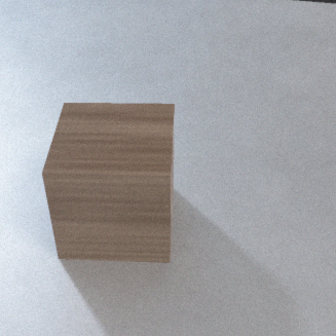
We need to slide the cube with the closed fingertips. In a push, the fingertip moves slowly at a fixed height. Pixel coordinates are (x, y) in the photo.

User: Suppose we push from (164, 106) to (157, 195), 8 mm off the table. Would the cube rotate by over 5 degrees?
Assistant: Yes.

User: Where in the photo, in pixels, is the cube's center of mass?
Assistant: (116, 181)

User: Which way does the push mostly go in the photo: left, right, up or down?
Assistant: down
